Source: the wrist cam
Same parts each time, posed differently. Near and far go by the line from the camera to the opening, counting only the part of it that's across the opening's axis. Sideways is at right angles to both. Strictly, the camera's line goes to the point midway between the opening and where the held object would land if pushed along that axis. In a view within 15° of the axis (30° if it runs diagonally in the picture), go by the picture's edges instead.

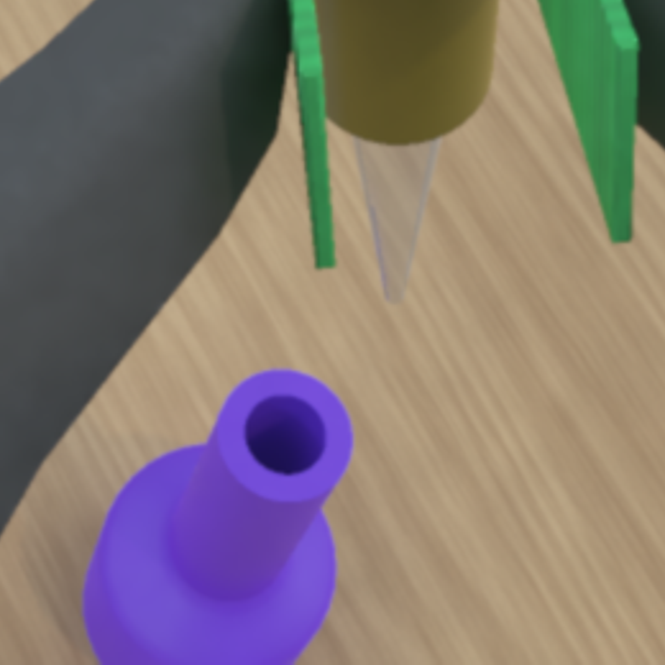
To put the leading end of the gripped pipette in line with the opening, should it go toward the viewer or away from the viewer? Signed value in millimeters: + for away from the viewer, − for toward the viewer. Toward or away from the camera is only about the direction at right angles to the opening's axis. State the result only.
4
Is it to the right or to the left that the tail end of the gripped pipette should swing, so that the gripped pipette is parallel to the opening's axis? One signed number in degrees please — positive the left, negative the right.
-12
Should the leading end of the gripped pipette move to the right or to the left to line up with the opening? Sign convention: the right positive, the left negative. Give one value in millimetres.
-3
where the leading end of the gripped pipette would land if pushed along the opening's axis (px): x=290, y=477

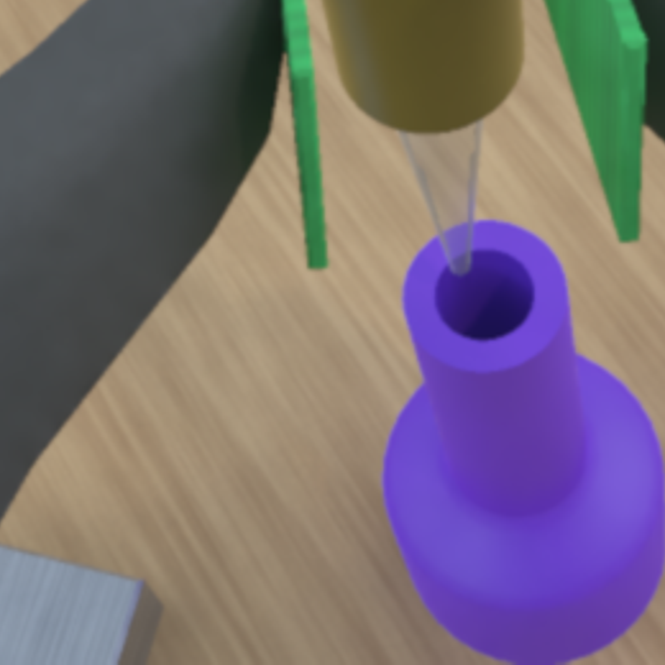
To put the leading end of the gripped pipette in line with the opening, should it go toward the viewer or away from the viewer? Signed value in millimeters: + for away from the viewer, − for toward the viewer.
0
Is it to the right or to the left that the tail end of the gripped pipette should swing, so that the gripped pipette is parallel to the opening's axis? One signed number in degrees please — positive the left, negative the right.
2
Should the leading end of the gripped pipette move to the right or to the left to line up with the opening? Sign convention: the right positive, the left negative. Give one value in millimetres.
2
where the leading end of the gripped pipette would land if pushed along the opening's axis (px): x=467, y=300

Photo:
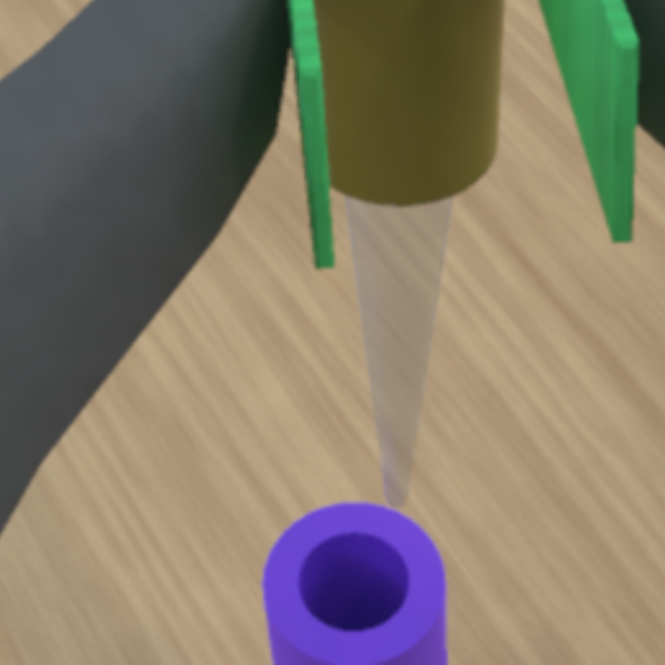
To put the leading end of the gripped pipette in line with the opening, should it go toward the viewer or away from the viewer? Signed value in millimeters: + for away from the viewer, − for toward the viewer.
-3
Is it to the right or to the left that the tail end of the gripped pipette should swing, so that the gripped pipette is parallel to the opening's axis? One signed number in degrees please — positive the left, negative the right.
2
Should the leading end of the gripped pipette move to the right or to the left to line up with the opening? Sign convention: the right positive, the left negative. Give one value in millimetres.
-4
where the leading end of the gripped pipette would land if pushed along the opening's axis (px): x=399, y=551

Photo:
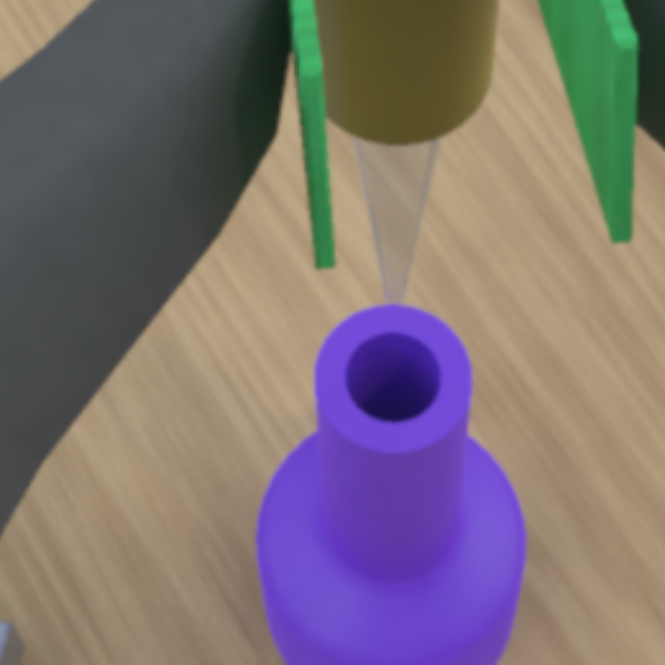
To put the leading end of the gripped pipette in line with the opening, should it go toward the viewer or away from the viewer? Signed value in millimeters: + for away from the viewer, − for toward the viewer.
0
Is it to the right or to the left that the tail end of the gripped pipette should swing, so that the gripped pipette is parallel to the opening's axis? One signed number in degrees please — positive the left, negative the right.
0
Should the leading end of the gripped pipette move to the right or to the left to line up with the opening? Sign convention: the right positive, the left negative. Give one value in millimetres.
0
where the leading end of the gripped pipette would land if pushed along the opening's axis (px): x=393, y=377

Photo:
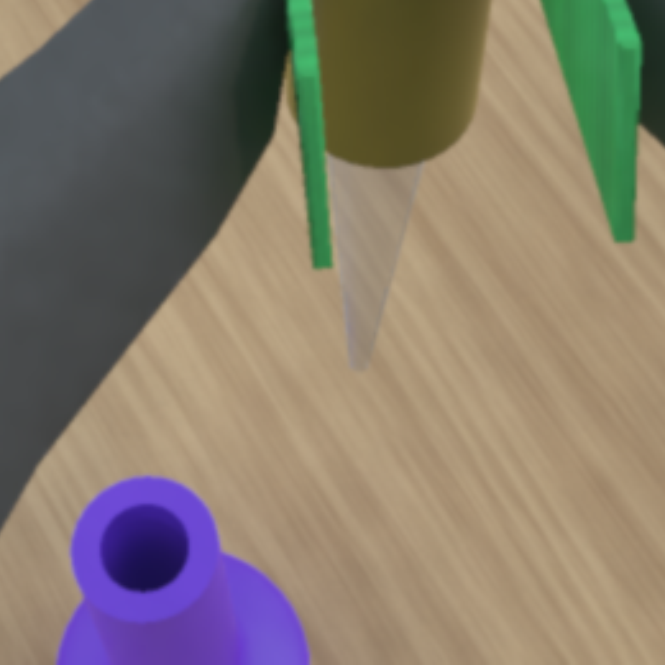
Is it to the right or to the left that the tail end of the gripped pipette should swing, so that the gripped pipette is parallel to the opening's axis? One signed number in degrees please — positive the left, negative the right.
4
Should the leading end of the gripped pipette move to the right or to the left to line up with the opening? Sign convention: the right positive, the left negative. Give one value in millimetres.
-22
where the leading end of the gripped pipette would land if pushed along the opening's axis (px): x=362, y=515

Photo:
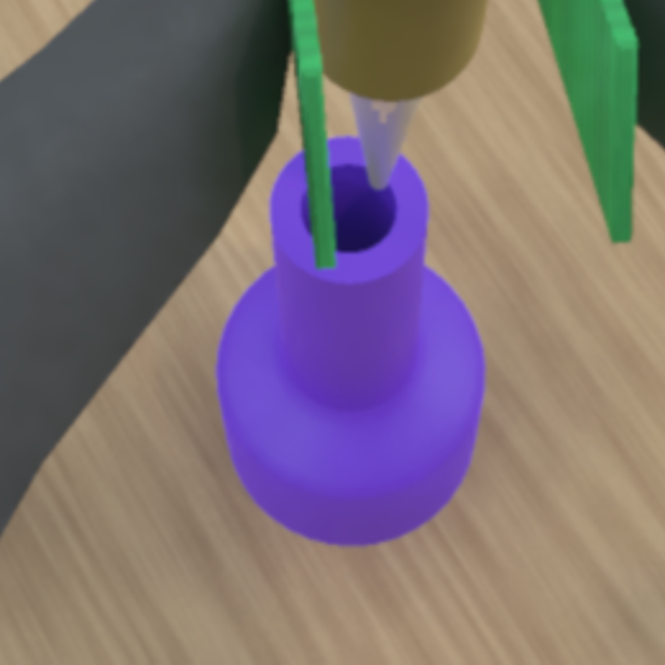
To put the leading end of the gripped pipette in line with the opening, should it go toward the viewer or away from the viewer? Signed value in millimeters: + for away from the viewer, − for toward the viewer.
1
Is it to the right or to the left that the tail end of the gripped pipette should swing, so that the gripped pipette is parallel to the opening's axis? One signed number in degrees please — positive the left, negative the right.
1
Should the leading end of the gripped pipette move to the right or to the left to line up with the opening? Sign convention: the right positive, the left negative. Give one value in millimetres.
-3
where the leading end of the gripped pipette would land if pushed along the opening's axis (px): x=378, y=218

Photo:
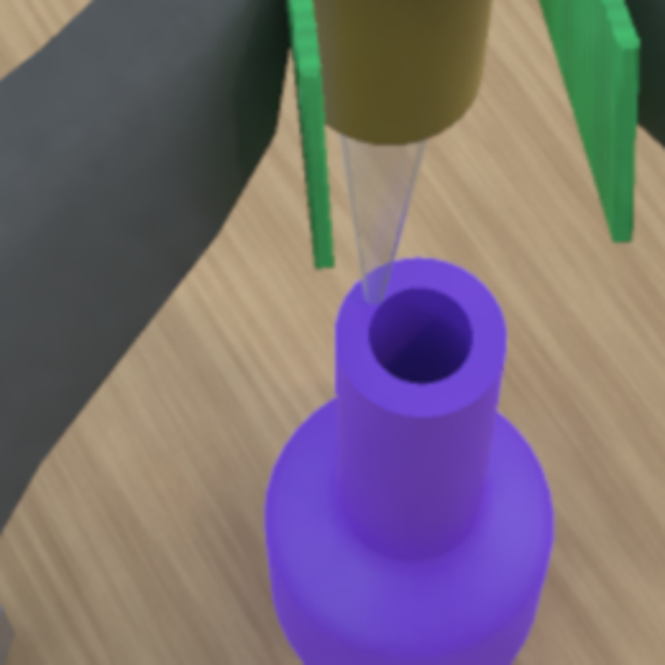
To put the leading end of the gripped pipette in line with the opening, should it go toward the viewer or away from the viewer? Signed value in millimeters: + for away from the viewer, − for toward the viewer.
-3
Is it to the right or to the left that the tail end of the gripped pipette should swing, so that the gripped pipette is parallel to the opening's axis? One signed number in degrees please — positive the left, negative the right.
1
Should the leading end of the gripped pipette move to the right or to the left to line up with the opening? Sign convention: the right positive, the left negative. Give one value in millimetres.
4
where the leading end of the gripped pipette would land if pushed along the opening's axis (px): x=373, y=304

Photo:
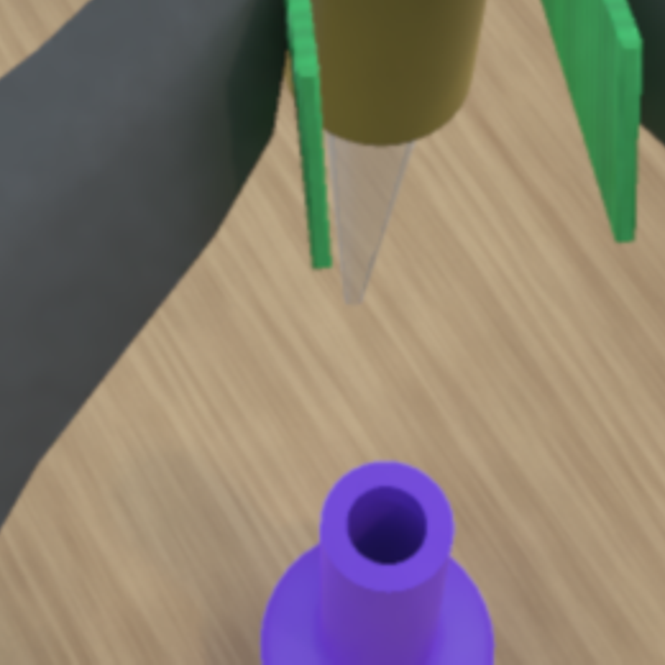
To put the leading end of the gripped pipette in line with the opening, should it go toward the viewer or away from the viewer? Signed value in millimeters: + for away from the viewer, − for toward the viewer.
1
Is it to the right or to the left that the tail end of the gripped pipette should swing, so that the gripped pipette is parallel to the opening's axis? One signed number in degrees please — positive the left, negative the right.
2
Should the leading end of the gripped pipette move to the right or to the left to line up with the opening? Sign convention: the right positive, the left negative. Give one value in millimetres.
5
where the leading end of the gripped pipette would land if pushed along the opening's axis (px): x=345, y=527
